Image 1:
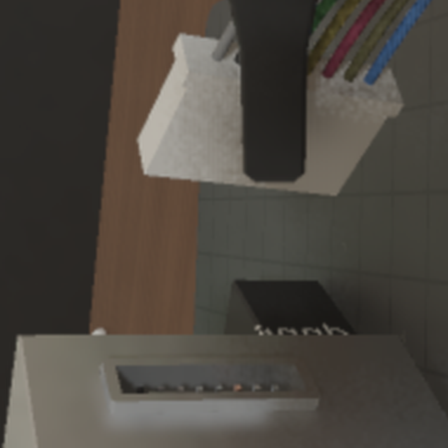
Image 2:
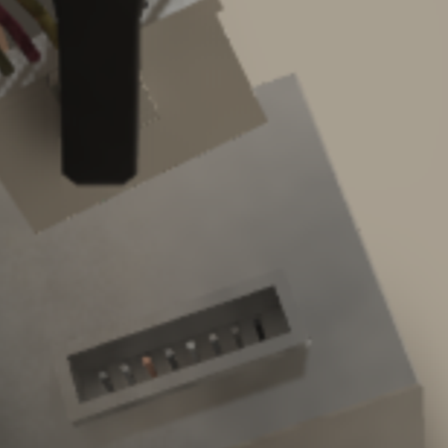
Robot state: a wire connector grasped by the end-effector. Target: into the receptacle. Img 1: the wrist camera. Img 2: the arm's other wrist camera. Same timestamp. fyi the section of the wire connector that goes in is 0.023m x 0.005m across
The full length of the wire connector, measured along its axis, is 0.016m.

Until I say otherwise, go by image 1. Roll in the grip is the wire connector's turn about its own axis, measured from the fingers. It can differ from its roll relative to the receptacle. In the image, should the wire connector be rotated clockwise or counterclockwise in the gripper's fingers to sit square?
clockwise
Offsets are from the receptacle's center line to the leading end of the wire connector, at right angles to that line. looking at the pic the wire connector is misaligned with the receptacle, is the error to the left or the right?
to the left
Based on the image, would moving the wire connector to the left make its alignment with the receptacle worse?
Yes
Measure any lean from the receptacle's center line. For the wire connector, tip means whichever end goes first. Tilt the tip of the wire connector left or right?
Right
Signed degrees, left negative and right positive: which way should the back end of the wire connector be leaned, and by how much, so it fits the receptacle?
-13.7°
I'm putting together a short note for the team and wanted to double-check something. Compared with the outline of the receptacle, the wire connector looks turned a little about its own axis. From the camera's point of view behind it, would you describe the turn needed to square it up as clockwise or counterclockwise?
Clockwise
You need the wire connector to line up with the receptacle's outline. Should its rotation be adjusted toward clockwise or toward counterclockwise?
It should be adjusted toward clockwise.
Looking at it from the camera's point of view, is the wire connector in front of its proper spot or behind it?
front
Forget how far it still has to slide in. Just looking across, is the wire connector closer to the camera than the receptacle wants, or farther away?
closer
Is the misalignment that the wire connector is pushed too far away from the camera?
No
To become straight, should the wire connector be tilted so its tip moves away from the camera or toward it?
It should be tilted so its tip moves toward the camera.
